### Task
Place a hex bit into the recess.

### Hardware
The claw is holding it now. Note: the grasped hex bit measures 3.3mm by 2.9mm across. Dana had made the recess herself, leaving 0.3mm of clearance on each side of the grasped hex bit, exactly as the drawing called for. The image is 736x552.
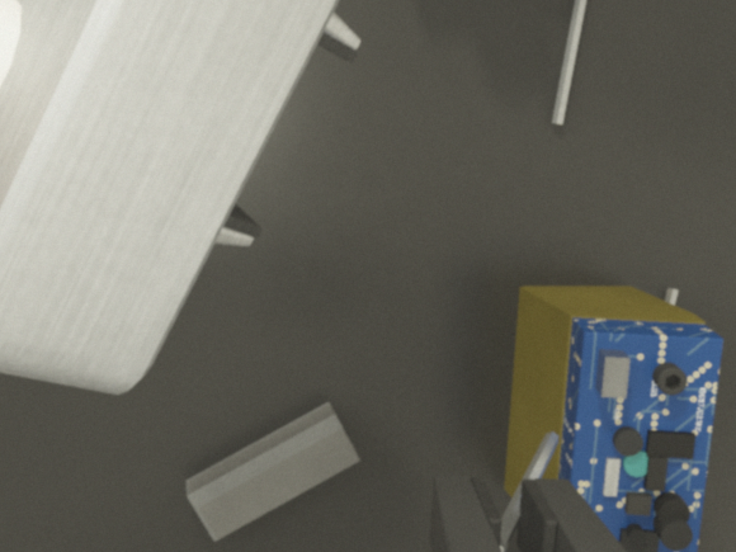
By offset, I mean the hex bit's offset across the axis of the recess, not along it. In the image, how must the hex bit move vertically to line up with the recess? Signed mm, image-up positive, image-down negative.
+12.0 mm
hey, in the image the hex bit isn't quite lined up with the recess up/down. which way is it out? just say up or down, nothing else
down
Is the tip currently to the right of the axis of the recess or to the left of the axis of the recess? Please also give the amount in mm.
28.6 mm left
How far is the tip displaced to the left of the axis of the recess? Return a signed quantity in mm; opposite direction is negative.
28.6
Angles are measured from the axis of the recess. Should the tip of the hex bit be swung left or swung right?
It should be swung left.
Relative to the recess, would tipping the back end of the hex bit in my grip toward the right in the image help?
Yes
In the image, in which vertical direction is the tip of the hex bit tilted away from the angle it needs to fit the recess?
Up
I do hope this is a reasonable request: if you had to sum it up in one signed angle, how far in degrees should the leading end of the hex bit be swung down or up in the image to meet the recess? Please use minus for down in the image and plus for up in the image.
-2°
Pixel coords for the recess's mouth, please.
(673, 382)
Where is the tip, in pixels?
(552, 437)
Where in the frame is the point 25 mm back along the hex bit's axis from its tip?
(529, 482)
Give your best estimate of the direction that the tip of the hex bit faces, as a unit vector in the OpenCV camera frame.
[0.41, -0.21, 0.89]
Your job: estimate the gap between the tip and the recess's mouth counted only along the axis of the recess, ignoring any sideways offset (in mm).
6.5
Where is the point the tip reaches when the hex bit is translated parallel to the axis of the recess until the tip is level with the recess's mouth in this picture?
(547, 427)
